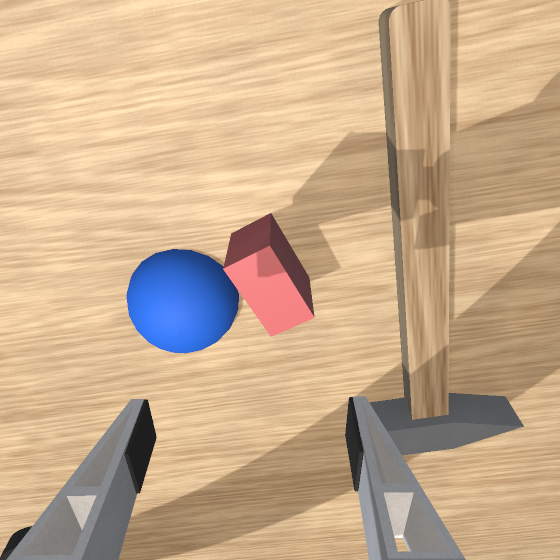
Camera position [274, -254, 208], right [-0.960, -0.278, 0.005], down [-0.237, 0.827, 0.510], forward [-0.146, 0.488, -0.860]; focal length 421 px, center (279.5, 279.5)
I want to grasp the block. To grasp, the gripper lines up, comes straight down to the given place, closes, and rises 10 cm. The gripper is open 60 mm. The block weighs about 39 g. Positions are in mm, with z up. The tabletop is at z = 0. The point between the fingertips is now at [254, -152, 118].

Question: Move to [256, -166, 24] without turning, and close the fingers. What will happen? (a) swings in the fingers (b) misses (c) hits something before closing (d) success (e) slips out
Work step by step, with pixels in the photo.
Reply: Open fingertips: [202, 245] and [326, 244]
Their height above the table: 24 mm
Way in: clear.
The fingers overlap it by 15 mm from their tips.
Width at the pads: 28 mm
Once gripped, the pads press on it about 10° from head-on.
Weight: about 39 g
Center of mass: [271, 273], 19 mm horizontally from the middle of where it's gripped
The pads can hold that.
Answer: d
